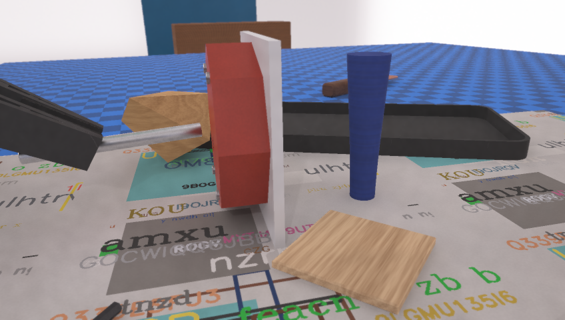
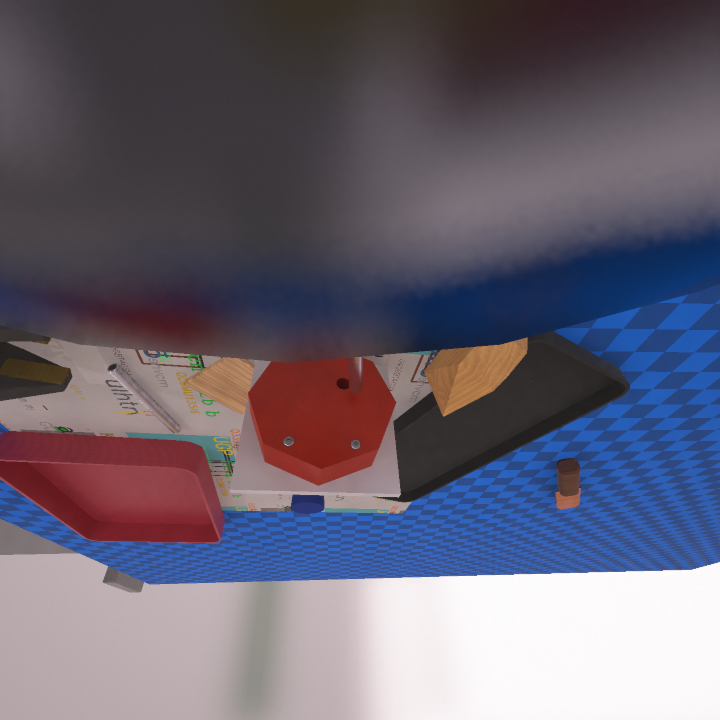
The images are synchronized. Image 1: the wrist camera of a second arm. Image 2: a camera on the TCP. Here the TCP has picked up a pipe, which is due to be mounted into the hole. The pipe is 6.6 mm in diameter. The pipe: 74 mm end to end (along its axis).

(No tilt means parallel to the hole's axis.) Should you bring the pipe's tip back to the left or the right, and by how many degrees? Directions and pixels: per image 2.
The left, 9°

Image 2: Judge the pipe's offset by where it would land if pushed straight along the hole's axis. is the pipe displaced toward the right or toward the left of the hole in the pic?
toward the right

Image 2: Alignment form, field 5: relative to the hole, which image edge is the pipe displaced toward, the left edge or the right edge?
Right edge

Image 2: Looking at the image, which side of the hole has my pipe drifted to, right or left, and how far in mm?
Right, 6.5 mm

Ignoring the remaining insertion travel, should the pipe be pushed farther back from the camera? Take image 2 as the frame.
Yes.

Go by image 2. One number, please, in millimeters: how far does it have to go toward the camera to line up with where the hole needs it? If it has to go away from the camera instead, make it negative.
-4.5 mm

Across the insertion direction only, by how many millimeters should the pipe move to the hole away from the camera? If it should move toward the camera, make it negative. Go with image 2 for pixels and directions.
+4.5 mm
